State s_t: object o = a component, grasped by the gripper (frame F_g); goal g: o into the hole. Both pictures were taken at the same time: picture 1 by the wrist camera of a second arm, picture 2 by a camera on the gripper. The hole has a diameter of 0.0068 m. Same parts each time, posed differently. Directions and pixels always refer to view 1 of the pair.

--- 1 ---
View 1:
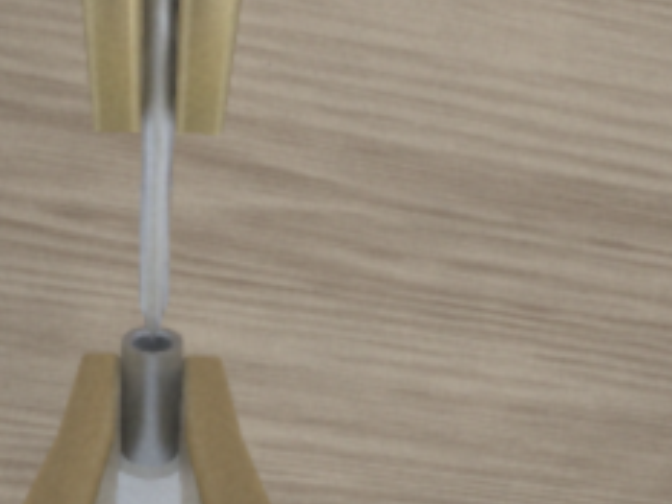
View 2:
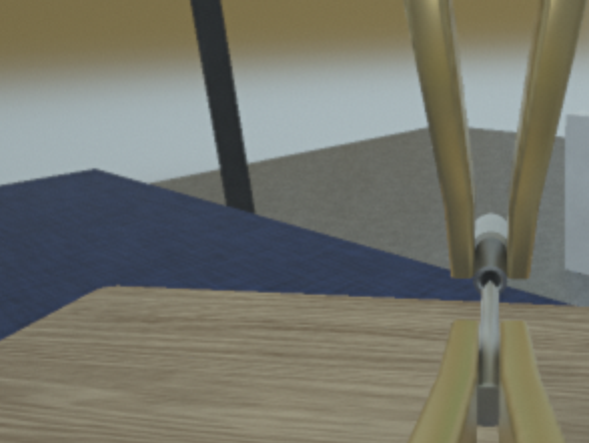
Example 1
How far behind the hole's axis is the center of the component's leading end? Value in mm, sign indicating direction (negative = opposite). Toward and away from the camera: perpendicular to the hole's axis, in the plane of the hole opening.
0.0
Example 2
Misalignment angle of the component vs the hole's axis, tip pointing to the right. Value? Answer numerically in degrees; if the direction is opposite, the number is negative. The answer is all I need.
0
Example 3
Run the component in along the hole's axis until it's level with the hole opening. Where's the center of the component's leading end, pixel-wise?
[152, 340]
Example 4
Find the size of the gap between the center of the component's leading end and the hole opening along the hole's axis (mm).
0.1

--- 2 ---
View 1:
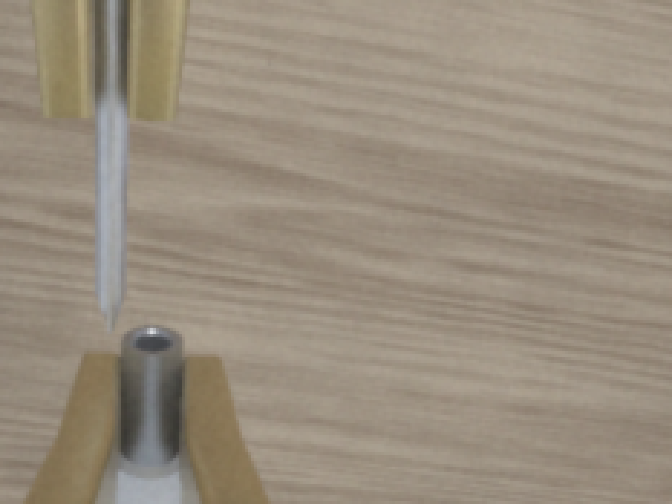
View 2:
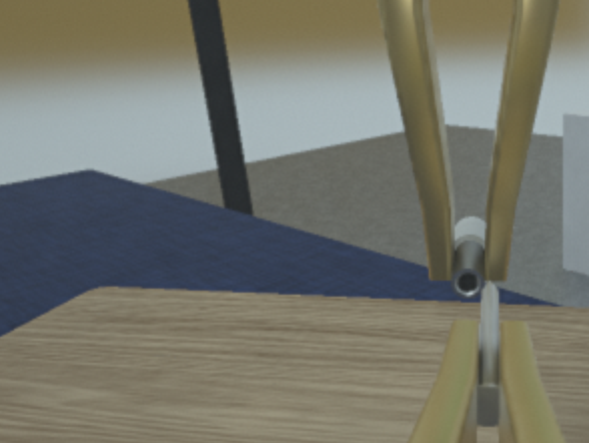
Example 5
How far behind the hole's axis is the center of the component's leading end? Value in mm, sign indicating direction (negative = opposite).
-2.2
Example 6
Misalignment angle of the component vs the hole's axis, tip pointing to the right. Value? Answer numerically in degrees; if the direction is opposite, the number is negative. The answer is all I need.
0
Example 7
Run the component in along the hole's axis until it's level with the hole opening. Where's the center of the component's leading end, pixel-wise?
[110, 346]
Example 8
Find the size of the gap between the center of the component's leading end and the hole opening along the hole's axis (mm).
2.9
